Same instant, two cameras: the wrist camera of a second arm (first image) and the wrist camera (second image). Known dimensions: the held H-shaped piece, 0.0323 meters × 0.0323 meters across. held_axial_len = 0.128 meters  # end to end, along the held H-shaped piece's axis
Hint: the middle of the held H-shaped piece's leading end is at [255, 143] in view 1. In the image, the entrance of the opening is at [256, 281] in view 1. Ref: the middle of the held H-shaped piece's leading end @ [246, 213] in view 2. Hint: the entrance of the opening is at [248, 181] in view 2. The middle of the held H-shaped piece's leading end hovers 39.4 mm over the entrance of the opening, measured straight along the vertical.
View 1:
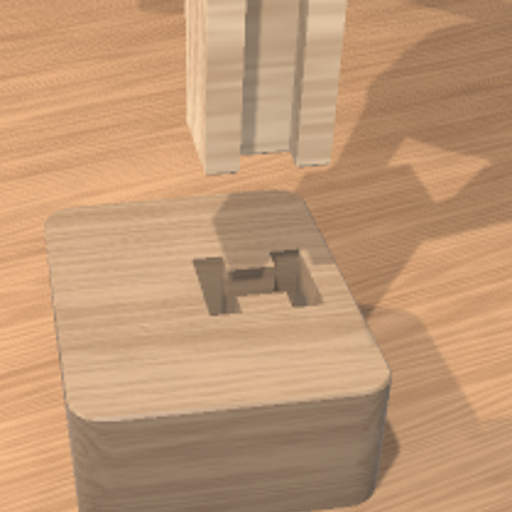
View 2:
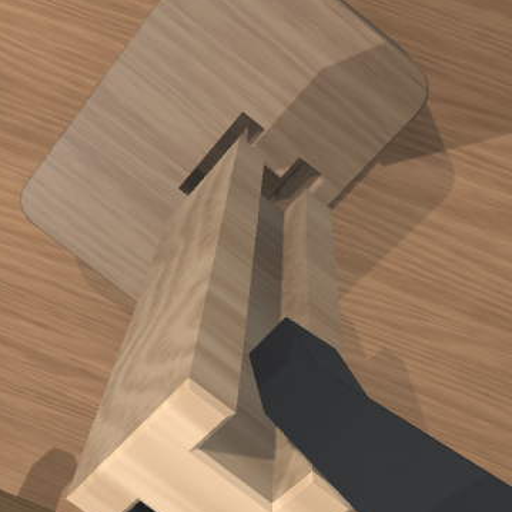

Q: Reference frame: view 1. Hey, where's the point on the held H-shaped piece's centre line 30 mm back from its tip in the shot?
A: [261, 22]

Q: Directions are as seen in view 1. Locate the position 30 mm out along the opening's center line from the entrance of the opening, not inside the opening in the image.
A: [260, 180]

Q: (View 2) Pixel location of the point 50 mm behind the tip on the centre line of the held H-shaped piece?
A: [235, 289]

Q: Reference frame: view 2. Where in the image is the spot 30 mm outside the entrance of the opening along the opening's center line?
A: [246, 210]

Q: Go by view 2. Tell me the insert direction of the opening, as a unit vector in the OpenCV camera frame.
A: [0.22, -0.42, 0.88]

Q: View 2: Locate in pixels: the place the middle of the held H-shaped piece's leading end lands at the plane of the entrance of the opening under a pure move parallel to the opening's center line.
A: [248, 174]

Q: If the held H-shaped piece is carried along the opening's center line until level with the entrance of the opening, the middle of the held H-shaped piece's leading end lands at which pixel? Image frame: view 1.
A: [250, 278]

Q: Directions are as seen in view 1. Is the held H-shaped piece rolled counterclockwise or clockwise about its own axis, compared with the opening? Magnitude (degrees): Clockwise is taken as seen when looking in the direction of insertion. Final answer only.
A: 0.0 deg

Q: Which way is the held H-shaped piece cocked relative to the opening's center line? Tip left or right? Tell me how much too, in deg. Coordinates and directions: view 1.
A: left, 0.6 deg

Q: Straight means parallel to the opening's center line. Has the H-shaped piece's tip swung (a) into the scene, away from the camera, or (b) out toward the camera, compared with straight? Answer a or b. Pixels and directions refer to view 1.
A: a

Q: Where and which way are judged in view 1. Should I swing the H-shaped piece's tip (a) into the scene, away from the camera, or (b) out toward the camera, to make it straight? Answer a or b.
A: b

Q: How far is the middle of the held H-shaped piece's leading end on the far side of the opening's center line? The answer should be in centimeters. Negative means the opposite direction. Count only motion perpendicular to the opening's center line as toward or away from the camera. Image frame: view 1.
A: 0.14

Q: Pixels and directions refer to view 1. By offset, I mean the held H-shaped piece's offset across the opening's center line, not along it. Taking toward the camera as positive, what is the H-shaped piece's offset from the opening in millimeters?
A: -1.4 mm
